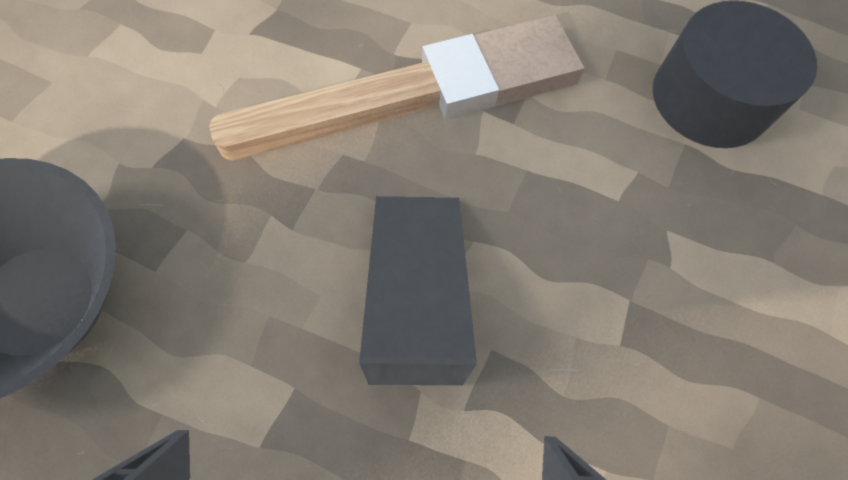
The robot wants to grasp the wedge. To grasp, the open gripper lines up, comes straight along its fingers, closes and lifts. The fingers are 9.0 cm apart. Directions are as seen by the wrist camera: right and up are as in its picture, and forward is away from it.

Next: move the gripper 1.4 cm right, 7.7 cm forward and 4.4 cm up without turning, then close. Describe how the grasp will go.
It's held firmly, and lifts cleanly.

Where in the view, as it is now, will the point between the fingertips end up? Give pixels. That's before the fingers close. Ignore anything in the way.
(423, 268)

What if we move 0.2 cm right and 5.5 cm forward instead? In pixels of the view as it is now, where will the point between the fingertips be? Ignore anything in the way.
(388, 396)

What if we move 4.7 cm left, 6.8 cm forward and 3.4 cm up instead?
(260, 297)

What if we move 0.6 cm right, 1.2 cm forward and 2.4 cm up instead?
(393, 351)

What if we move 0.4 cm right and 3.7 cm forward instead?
(390, 412)

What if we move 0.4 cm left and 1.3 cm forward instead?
(359, 438)
